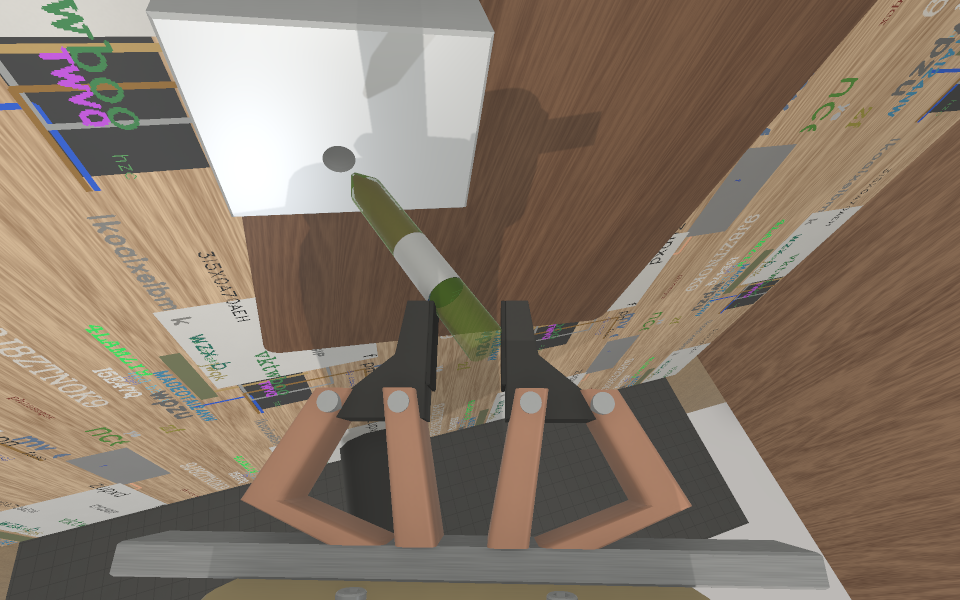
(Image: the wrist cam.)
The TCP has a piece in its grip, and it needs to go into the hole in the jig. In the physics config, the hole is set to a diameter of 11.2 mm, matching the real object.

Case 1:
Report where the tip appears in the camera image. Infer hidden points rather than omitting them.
[354, 176]

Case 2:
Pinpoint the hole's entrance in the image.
[339, 159]

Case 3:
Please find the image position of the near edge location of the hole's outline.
[337, 145]

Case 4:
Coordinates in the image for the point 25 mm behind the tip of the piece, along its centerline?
[390, 221]

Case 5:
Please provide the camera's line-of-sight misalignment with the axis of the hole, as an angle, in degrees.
37

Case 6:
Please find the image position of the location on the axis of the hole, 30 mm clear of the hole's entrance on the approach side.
[343, 219]

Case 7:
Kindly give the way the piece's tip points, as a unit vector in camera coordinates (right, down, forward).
[-0.55, -0.67, 0.50]

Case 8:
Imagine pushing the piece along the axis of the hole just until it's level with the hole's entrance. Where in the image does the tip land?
[351, 138]

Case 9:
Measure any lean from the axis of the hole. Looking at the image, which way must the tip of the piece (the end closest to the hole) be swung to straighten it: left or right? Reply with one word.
right

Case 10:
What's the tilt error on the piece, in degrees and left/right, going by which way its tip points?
20° left

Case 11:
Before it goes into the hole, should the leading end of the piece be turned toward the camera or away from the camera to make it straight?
toward

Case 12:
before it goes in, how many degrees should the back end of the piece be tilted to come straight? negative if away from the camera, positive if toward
-6°

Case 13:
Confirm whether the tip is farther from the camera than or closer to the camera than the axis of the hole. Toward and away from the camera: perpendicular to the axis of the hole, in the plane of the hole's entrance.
Closer

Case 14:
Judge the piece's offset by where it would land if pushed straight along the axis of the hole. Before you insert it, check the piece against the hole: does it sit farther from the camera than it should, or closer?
Closer

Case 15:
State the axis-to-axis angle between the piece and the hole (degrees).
21
